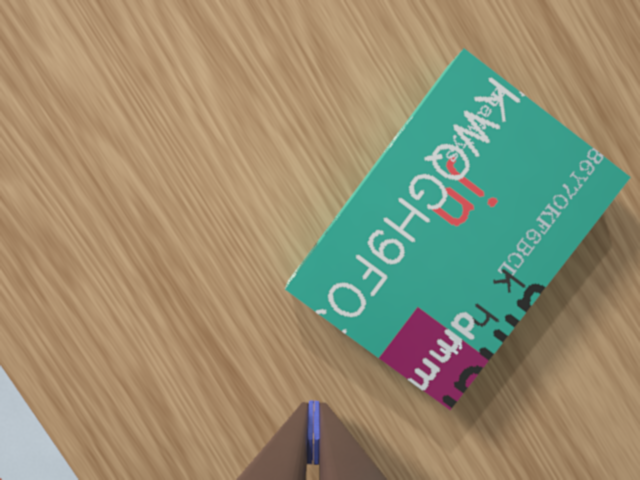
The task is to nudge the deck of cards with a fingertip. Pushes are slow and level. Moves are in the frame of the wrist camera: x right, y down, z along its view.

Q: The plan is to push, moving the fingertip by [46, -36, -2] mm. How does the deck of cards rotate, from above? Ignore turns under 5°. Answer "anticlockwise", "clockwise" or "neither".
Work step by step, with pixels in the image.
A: The push goes from [313, 411] to [460, 299].
In the image, it goes mostly right.
The center of mass is at [448, 232].
The push's line passes below the center of mass.
Pushing right, below the center of mass, turns it counterclockwise.
Answer: anticlockwise

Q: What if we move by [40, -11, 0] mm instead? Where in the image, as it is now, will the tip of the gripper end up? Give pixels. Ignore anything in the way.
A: [439, 376]
